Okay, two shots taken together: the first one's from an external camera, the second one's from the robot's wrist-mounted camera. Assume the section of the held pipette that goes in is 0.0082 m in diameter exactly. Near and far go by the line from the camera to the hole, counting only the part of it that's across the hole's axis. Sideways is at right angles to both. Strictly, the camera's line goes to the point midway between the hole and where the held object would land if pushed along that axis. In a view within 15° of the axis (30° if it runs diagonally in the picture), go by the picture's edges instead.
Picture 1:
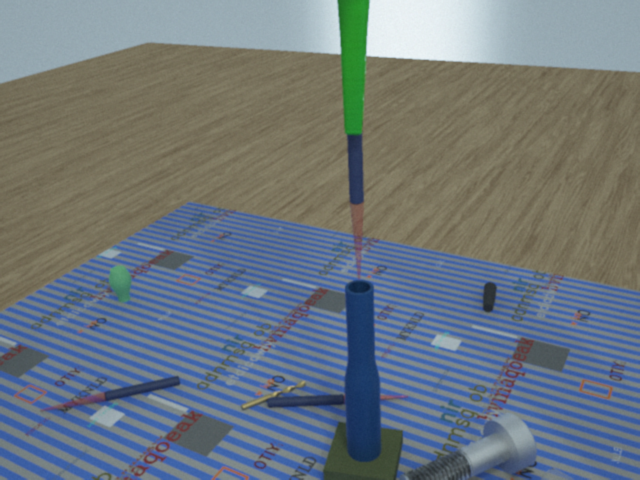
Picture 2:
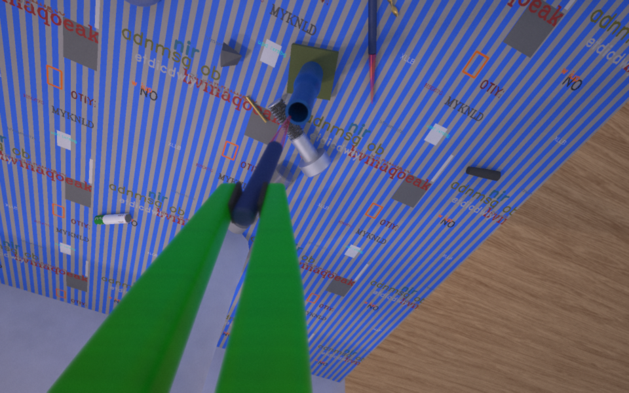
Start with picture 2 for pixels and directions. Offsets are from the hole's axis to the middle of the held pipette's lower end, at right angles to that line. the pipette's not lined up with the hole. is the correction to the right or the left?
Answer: to the right
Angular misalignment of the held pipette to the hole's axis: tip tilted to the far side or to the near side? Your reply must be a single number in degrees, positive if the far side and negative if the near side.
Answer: 0
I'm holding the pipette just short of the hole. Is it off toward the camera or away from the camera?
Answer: It's off away from the camera.
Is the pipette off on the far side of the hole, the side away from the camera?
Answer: Yes
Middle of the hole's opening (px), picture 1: [359, 287]
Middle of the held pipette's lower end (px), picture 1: [359, 278]
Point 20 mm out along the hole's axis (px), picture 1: [358, 259]
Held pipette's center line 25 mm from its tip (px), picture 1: [358, 242]
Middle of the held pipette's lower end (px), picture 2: [289, 116]
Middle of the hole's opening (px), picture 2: [298, 112]
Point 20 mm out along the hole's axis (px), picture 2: [294, 122]
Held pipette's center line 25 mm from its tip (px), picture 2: [283, 130]
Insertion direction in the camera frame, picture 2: [0.05, -0.54, 0.84]
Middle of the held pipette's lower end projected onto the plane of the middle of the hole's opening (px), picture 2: [291, 112]
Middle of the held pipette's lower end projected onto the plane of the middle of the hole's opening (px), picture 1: [359, 291]
